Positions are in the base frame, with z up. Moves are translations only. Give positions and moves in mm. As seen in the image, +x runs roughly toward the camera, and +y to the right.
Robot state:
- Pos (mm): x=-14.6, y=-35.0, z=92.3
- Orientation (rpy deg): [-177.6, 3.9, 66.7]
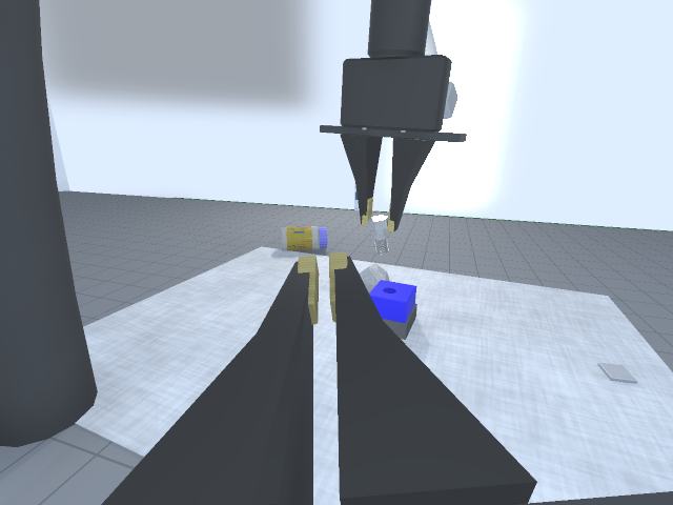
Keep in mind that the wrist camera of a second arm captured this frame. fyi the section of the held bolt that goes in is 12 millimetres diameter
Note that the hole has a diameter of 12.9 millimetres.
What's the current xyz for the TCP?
x=-14.6, y=-35.0, z=92.3
